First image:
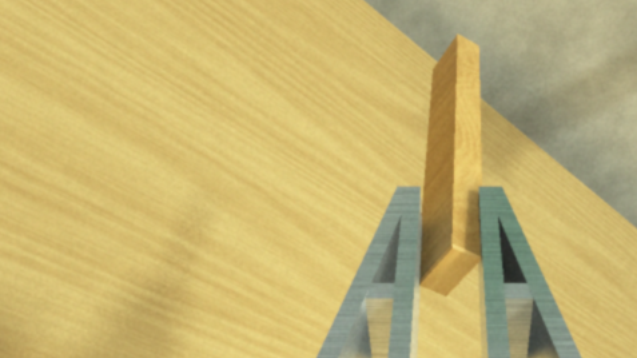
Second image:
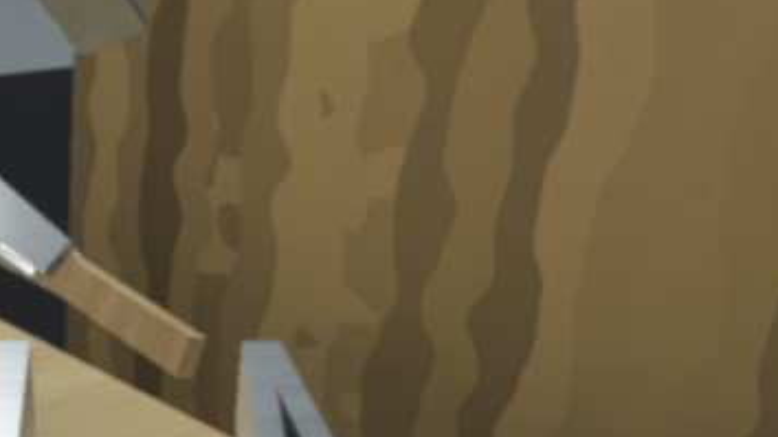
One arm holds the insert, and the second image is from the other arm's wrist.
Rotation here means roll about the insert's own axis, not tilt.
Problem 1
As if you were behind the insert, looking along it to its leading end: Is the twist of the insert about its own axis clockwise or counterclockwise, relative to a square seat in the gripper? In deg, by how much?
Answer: clockwise, 32 degrees

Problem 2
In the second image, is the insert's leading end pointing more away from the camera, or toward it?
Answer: toward

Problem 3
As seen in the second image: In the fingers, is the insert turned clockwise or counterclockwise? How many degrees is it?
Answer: counterclockwise, 32 degrees

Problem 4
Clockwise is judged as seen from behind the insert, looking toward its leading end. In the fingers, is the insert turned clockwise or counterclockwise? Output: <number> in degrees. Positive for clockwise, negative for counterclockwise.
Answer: 32

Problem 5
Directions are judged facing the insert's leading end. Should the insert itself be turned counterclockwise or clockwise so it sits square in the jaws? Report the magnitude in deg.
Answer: clockwise, 32 degrees
